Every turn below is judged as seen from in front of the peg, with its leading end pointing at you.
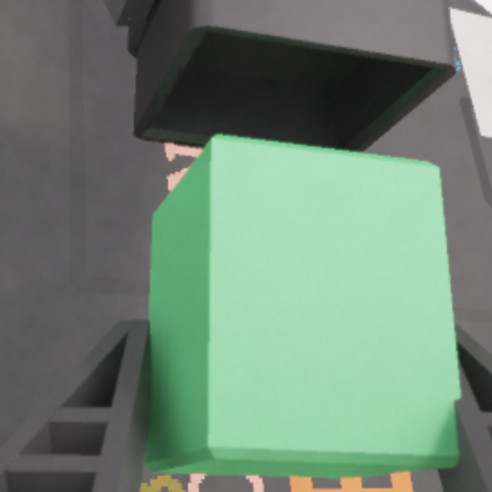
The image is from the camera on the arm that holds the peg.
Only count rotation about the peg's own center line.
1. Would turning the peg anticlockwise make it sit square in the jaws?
No

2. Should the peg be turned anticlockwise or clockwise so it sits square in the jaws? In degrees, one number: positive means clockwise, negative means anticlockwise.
+19
